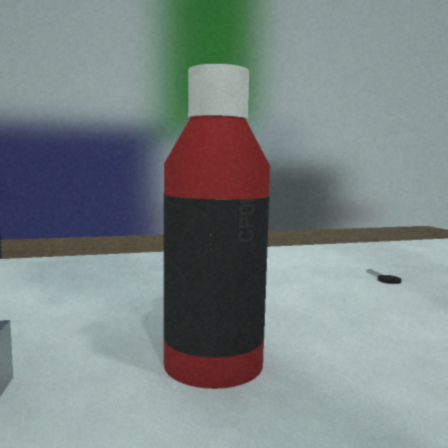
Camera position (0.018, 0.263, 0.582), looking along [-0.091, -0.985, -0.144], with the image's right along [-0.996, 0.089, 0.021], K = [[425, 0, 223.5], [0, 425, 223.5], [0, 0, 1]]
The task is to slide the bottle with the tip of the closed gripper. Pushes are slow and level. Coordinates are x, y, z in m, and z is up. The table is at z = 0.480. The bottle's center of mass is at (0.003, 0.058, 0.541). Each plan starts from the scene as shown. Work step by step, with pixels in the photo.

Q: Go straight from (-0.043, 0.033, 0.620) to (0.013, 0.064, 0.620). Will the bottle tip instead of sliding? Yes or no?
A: Center of mass: (215, 245)
Path: (301, 92) to (197, 76)
The push is 0.140 m up, and the edge of the base is 0.025 m past the center of mass.
Tipping takes table friction over about 0.2, and most tables have more.
Answer: Yes

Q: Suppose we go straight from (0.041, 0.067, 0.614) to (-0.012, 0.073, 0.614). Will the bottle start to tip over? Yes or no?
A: Center of mass: (215, 245)
Path: (132, 85) to (254, 88)
The push is 0.134 m up, and the edge of the base is 0.025 m past the center of mass.
Tipping takes table friction over about 0.2, and most tables have more.
Answer: Yes
